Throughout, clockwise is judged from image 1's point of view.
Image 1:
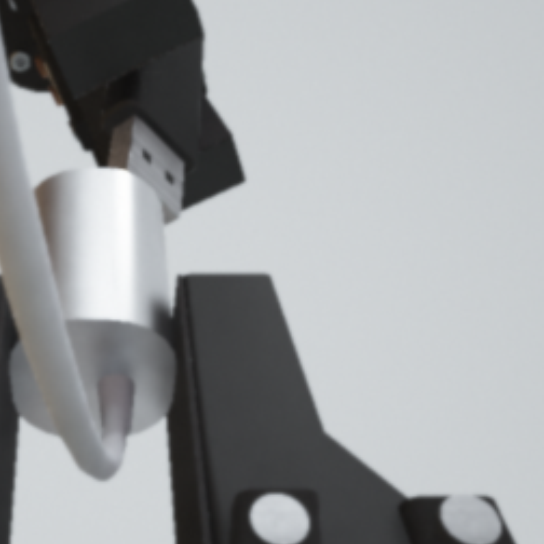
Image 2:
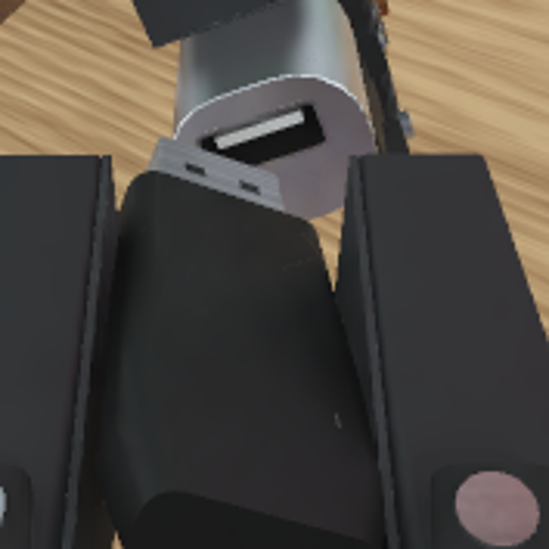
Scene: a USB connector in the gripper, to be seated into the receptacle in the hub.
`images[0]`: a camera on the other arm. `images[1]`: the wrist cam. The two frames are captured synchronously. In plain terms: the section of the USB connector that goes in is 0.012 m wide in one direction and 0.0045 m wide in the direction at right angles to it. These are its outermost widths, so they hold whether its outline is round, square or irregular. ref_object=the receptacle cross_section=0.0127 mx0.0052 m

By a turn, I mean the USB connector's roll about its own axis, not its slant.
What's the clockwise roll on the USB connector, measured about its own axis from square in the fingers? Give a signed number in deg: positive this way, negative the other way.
-21
